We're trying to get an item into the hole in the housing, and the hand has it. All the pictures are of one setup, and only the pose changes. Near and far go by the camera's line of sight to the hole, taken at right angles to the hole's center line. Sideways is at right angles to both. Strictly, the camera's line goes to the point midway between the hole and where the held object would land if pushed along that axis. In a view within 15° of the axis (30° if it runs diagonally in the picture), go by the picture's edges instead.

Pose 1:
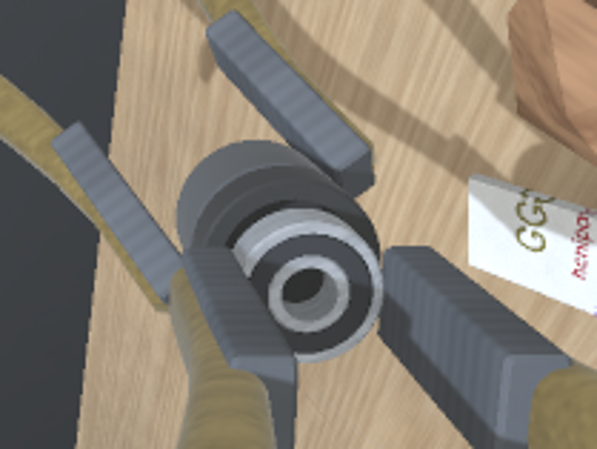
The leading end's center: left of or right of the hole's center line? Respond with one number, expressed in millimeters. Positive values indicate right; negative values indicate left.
0.0
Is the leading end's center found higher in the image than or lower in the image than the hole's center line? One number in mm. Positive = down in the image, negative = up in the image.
0.0
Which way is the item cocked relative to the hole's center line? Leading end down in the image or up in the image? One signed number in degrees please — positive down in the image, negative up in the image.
0
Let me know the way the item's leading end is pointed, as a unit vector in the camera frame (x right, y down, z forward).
[0.00, -0.24, 0.97]

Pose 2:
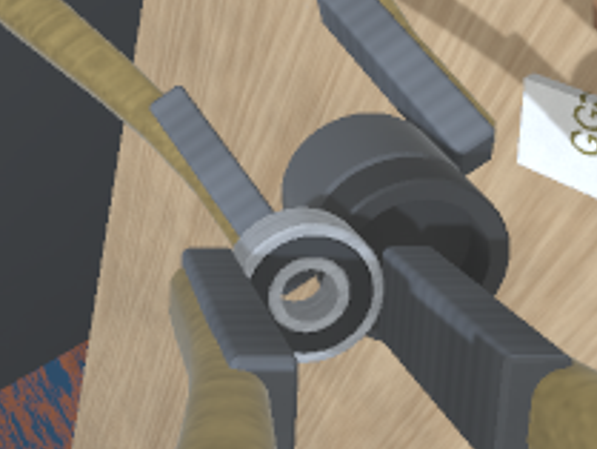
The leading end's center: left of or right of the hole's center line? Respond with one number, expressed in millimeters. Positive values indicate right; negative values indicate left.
-12.2
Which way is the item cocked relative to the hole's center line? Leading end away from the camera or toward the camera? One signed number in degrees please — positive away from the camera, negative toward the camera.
5
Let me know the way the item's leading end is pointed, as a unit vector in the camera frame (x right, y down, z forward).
[-0.02, -0.29, 0.96]

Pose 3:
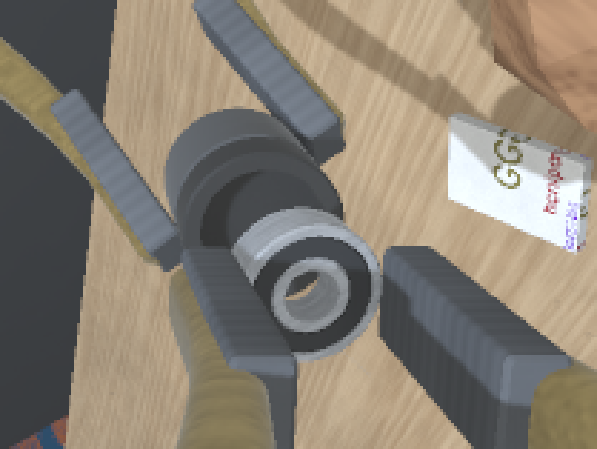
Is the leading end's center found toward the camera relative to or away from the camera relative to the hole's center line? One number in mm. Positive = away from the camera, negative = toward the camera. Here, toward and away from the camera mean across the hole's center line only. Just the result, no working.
-1.7
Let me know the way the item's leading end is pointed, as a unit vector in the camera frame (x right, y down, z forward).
[-0.13, -0.31, 0.94]
